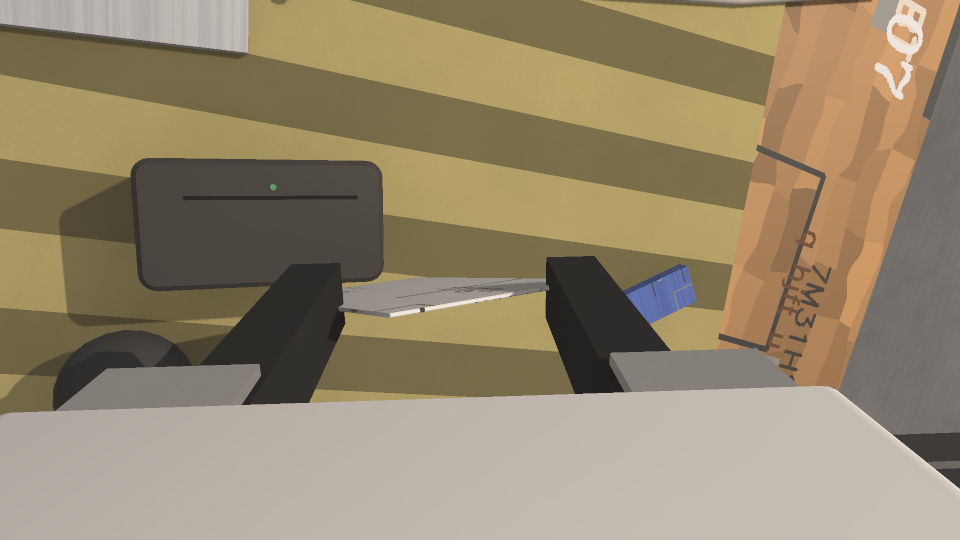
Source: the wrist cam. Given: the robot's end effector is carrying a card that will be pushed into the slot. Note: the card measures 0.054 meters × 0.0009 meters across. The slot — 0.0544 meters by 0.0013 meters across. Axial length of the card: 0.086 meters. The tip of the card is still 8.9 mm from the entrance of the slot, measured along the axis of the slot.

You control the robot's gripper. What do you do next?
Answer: Tilt the card's tail end 16° left and 8° toward the bottom of the picture, pivoting on its tip. Turn it 3° clockwise, as seen from its tail end. Shift the card 21.9 mm left and 29.8 mm toward the top of the picture. Then slide it straight in.
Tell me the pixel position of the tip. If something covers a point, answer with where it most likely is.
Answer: (347, 288)
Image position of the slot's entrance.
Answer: (273, 197)
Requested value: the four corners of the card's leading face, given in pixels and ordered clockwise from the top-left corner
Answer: (269, 297), (415, 277), (415, 280), (269, 300)
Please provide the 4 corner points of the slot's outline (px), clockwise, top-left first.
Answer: (185, 196), (354, 195), (354, 199), (186, 200)
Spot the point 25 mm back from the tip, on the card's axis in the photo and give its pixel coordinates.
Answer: (380, 290)
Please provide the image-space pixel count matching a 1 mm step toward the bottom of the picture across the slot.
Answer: 3.1
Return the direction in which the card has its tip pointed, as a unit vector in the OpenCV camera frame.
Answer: [-0.56, 0.01, 0.83]
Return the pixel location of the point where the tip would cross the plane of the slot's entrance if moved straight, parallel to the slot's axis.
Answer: (344, 283)
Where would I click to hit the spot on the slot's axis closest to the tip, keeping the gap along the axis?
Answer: (273, 199)
